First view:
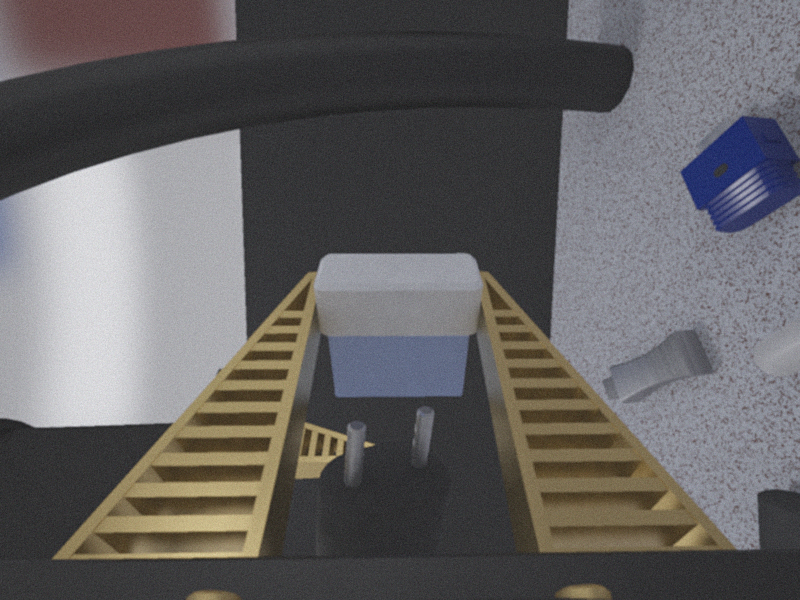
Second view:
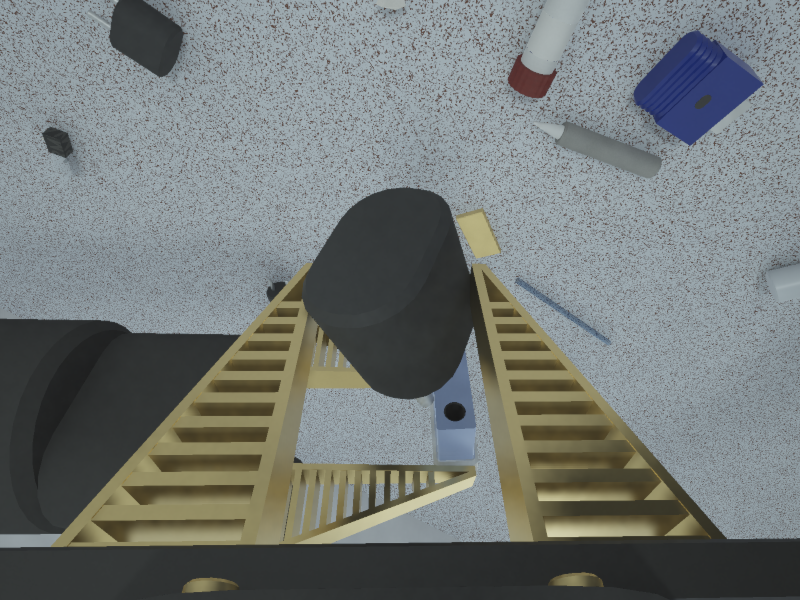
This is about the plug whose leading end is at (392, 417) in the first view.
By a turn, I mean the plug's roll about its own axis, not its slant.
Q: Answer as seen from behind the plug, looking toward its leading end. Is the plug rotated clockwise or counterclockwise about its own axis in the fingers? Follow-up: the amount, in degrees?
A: 24 degrees clockwise
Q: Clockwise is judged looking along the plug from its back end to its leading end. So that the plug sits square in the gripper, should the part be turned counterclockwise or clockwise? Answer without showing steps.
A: Counterclockwise
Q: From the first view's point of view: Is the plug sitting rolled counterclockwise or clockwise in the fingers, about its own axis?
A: Counterclockwise
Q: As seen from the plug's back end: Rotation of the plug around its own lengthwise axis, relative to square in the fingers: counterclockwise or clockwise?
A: Clockwise
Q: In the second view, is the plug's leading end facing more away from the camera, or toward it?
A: Away
